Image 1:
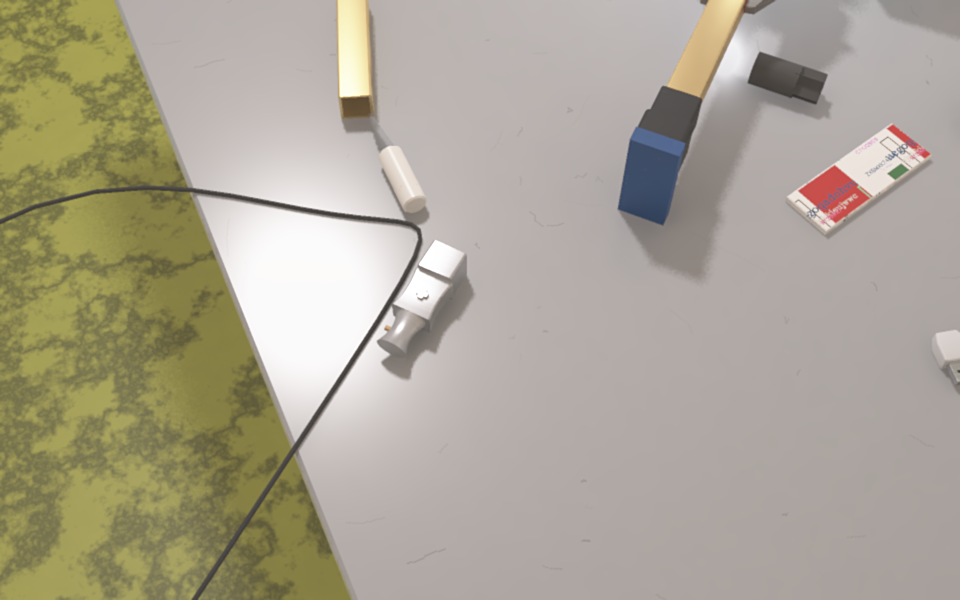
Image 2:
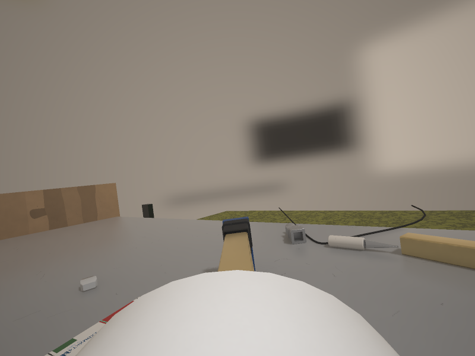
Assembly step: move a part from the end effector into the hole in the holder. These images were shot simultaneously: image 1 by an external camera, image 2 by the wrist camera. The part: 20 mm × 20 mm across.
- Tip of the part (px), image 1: (680, 103)
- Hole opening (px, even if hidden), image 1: (679, 106)
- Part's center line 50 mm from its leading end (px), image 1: (708, 45)
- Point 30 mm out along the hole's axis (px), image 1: (696, 70)
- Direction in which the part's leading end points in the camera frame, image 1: [-0.41, 0.76, -0.50]
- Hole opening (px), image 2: (237, 242)
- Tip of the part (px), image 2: (237, 244)
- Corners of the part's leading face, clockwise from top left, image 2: (224, 234), (247, 231), (250, 253), (227, 256)
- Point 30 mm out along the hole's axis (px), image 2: (237, 253)
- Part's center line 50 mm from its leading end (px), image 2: (237, 265)
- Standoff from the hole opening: 0.0027 m
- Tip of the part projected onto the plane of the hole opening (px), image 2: (237, 243)
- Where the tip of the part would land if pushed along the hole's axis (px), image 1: (678, 107)
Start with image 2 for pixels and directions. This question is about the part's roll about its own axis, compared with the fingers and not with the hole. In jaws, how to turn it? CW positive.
+7°
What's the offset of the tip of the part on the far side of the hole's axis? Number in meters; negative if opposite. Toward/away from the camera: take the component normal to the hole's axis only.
+0.0007
